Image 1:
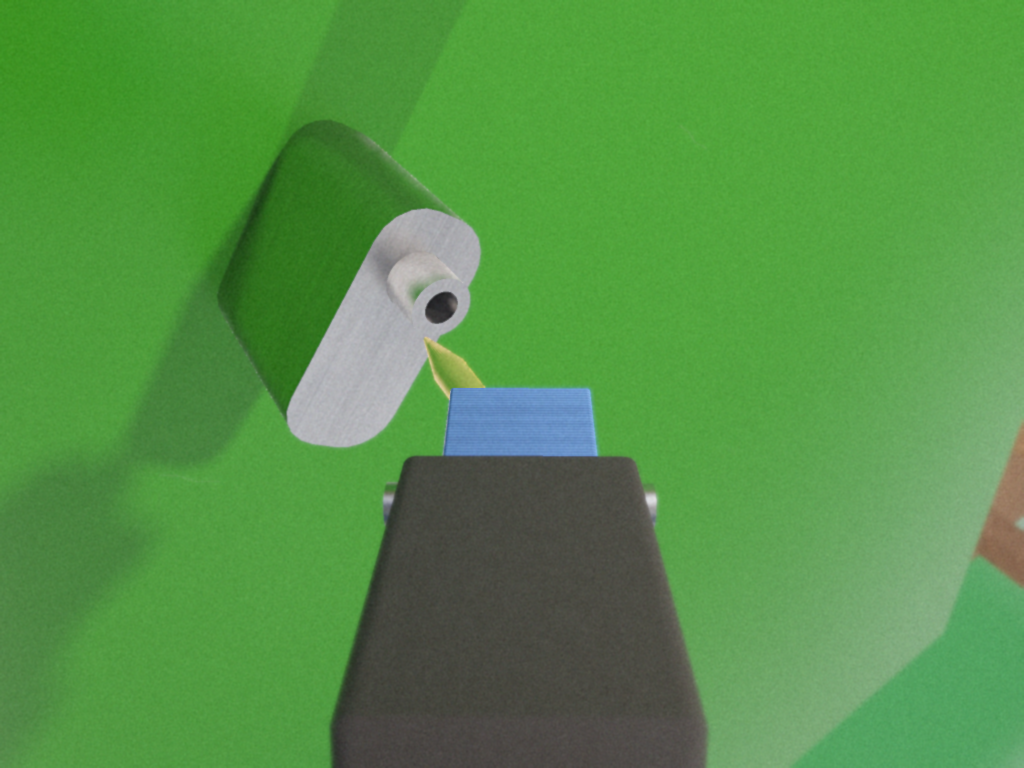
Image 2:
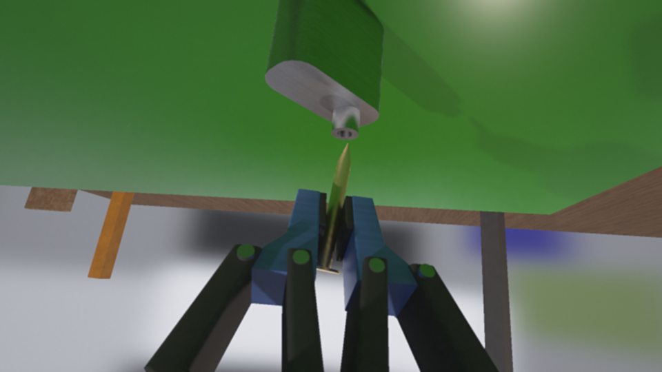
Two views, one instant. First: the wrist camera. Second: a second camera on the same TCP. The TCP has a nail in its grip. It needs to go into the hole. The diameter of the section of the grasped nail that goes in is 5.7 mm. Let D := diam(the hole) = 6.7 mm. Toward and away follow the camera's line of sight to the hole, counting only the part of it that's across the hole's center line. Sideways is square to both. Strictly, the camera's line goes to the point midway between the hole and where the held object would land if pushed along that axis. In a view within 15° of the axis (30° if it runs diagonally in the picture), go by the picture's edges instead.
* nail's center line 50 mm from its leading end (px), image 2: (322, 268)
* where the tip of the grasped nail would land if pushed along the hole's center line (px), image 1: (406, 316)
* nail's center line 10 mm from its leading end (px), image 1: (454, 376)
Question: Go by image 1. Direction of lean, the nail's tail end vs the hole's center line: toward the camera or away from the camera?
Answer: away
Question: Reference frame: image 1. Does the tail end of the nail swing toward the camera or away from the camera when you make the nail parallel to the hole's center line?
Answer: toward
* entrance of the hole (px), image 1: (441, 307)
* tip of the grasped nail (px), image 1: (425, 338)
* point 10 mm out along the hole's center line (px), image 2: (342, 155)
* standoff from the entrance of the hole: 7.4 mm
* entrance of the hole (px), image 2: (344, 134)
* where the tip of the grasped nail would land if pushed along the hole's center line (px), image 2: (349, 127)
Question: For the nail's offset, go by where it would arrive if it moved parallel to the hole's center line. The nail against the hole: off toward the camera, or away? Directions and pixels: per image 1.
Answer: toward the camera
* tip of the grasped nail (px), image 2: (348, 143)
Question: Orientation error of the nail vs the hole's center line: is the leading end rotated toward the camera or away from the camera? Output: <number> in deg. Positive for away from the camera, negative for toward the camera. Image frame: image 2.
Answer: 1
